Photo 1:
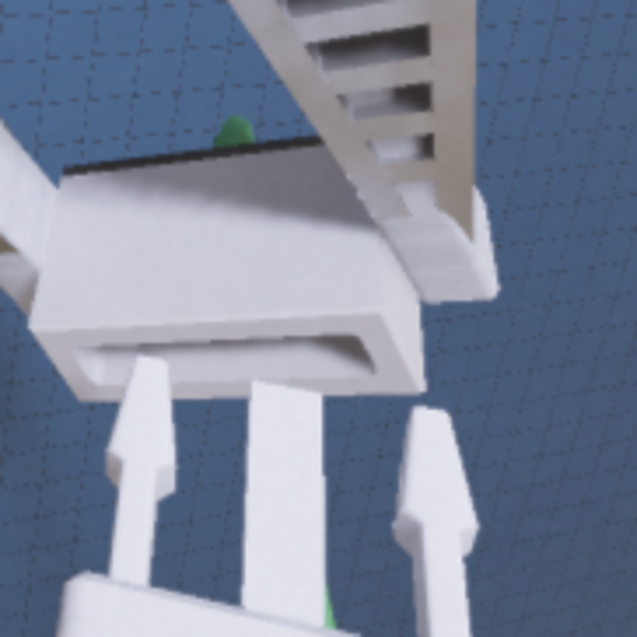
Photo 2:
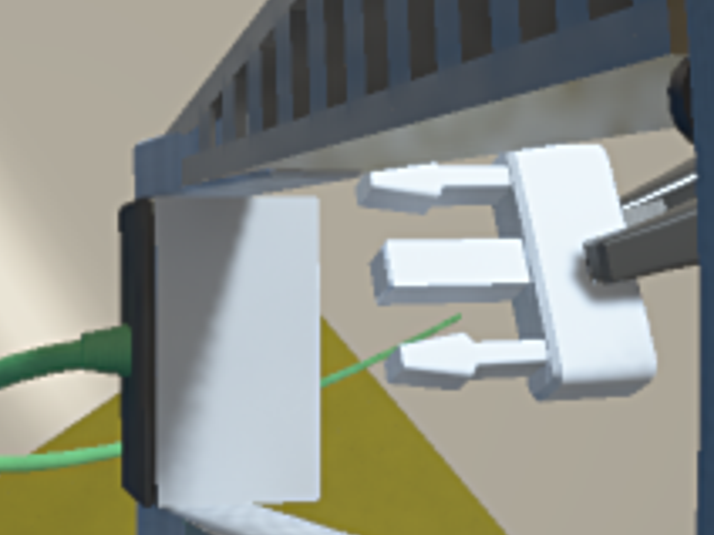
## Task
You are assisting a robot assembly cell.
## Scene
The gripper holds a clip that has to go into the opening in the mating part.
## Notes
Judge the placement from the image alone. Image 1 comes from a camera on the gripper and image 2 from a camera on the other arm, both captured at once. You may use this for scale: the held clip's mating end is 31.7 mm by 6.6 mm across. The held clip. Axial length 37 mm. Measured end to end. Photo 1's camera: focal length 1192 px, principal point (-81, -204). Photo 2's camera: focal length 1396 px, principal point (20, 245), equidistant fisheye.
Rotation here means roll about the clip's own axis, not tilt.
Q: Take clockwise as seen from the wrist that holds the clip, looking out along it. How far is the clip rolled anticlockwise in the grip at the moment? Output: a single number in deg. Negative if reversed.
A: -26.6
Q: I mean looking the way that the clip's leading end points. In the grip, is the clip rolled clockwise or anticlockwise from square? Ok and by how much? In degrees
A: Clockwise, 26.6°
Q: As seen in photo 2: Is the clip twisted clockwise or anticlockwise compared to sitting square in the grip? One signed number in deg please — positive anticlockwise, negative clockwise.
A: 26.6
